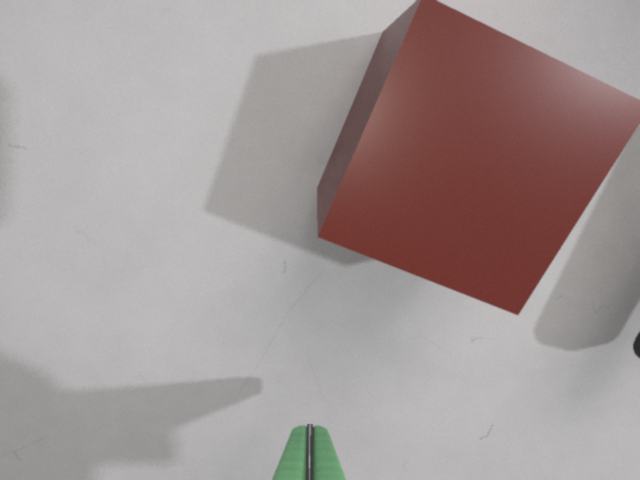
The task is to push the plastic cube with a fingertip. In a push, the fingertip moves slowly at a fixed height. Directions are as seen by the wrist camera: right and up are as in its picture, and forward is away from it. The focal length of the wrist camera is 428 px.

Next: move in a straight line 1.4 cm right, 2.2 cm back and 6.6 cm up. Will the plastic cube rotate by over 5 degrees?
Yes.

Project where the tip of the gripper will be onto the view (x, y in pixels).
[363, 206]

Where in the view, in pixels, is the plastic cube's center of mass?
[442, 157]

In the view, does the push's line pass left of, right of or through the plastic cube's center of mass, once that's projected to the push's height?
Left of it

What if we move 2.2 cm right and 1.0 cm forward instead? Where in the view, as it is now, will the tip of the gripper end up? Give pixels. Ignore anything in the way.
[378, 418]

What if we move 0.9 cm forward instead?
[310, 420]

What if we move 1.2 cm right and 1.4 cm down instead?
[351, 479]
